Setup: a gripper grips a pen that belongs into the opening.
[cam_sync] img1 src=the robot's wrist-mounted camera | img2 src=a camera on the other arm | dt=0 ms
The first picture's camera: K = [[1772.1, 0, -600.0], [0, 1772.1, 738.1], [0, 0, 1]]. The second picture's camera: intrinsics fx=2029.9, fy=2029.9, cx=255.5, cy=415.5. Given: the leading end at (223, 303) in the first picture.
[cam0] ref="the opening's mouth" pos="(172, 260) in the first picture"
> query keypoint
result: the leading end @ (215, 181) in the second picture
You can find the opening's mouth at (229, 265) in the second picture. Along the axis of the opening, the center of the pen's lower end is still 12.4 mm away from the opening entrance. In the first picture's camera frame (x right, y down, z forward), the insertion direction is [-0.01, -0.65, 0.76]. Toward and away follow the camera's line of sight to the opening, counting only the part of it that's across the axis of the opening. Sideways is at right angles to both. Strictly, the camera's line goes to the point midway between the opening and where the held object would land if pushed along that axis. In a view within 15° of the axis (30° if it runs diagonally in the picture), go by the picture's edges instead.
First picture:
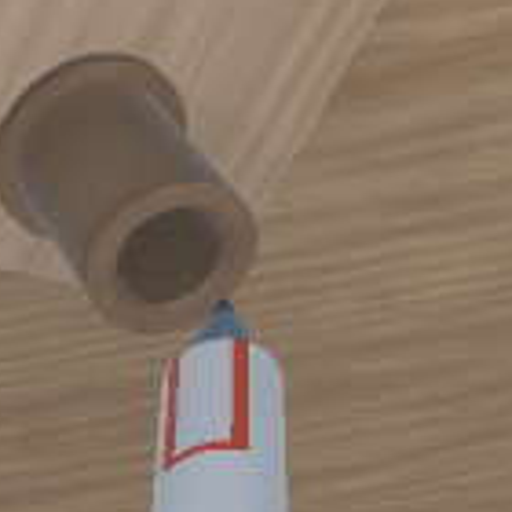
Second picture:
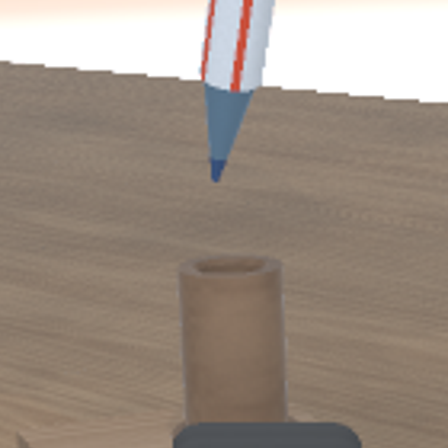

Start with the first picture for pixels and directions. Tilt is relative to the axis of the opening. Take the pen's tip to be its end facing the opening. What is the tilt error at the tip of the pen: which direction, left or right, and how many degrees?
Right, 14°
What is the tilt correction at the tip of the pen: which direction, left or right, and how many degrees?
Left, 14°
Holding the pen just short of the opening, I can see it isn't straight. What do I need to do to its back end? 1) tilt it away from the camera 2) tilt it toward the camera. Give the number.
1
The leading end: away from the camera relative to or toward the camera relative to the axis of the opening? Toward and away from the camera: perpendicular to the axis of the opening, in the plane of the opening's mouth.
toward
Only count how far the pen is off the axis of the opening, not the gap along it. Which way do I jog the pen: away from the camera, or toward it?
away
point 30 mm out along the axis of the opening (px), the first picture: (302, 432)
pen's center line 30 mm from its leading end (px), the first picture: (219, 476)
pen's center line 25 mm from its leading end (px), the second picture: (239, 14)
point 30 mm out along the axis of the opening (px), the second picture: (220, 51)
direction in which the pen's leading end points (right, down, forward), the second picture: [-0.14, 0.81, 0.56]
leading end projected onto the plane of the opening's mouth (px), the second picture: (219, 268)
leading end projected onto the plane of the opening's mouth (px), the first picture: (173, 240)
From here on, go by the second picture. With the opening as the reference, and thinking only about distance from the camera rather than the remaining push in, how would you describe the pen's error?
Closer to the camera than the target
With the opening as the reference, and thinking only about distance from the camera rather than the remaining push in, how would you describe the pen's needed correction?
Further from the camera
